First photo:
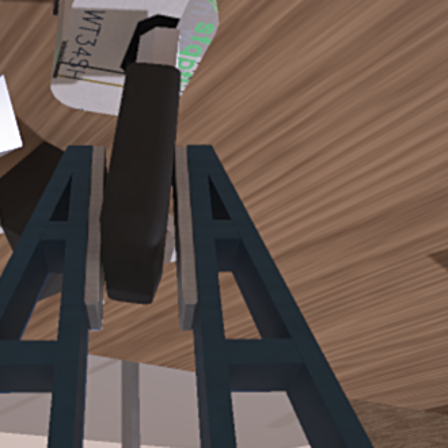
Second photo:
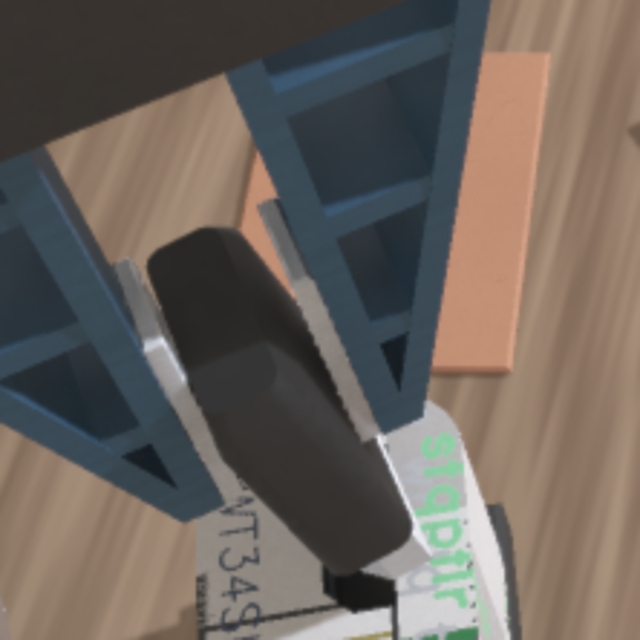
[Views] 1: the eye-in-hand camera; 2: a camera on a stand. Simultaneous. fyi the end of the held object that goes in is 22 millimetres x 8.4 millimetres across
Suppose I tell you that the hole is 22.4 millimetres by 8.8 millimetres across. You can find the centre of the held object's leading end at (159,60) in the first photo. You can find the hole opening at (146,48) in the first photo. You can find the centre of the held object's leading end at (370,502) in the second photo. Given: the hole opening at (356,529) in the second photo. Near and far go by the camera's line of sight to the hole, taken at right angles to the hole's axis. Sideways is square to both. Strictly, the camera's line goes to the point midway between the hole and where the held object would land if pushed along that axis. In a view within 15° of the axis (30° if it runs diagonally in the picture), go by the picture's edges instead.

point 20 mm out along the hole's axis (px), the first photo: (149,118)
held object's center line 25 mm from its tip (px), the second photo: (297,418)
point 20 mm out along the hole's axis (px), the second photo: (320,449)
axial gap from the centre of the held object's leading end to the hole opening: 4.0 mm
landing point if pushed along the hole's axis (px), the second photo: (376,517)
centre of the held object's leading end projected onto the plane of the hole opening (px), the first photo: (158,47)
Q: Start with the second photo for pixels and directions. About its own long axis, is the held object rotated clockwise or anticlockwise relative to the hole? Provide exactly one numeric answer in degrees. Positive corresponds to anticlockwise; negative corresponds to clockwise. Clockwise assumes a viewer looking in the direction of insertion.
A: 17
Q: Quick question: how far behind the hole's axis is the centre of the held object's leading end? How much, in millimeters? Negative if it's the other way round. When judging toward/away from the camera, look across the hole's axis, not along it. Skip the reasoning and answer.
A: 0.4
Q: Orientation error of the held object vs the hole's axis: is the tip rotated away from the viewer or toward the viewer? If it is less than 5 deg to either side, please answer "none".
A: none
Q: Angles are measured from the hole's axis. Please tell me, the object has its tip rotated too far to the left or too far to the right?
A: Too far to the right.
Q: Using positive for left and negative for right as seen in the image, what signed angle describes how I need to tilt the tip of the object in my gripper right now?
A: 8°
